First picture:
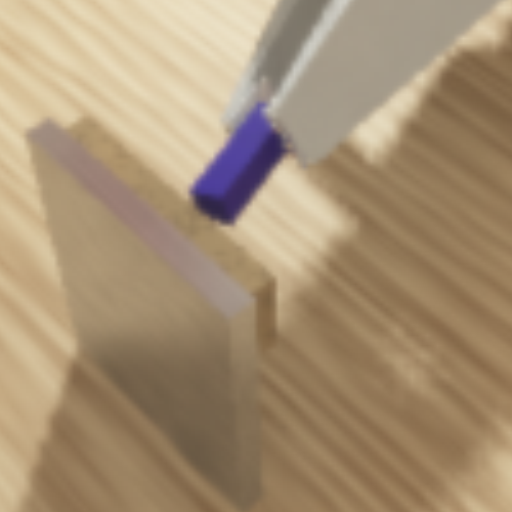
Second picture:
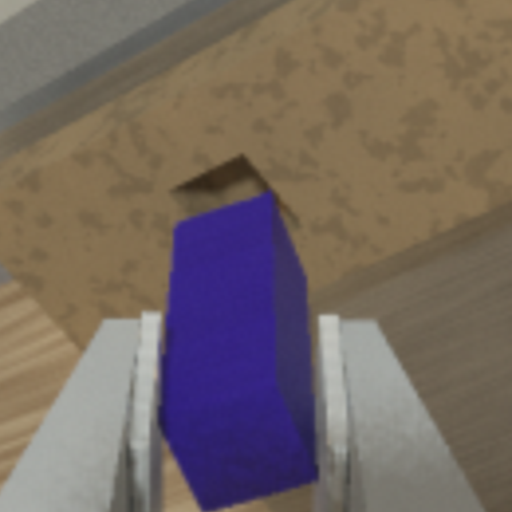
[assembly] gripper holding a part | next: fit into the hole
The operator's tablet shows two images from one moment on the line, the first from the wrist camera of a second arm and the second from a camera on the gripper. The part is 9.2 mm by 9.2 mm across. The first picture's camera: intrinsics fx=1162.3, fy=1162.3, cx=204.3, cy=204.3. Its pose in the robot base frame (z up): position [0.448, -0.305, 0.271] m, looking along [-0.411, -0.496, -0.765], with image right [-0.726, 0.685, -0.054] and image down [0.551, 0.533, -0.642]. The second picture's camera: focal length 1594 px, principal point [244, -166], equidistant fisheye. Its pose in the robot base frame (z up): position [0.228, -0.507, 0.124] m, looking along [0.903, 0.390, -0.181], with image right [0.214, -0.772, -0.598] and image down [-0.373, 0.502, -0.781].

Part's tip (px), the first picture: [210, 208]
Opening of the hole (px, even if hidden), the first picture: [191, 237]
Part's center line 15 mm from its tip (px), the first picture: [243, 165]
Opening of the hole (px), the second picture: [234, 208]
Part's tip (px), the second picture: [241, 249]
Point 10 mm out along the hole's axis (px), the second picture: [206, 273]
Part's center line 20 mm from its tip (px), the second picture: [239, 367]
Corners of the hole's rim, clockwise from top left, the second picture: [166, 191], [243, 152], [303, 226], [226, 261]
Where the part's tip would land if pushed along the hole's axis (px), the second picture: [263, 195]
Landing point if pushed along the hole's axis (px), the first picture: [181, 228]

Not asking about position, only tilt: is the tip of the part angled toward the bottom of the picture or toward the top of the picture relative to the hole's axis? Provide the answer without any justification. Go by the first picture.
Down

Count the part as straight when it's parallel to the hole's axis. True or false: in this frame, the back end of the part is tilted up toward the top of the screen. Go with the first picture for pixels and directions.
True

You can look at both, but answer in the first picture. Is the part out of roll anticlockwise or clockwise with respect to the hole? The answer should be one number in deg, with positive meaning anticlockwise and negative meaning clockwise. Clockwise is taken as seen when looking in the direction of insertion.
-16

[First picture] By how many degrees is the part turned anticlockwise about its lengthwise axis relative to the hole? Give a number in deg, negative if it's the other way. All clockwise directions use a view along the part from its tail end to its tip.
-16

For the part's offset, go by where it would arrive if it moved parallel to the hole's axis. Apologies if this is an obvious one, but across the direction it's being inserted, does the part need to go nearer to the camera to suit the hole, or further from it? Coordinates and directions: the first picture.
nearer

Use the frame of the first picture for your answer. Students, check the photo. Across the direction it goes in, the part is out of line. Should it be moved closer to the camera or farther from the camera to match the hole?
Closer

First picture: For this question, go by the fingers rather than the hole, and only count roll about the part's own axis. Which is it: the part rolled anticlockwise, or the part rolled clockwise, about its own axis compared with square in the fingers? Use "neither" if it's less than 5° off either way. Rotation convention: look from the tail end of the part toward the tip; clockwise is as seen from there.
Anticlockwise

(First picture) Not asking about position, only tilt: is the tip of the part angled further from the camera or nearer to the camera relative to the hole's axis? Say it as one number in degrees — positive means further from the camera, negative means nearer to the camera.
-10

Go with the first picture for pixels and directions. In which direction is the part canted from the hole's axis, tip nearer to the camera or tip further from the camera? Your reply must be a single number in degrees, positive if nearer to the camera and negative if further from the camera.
10
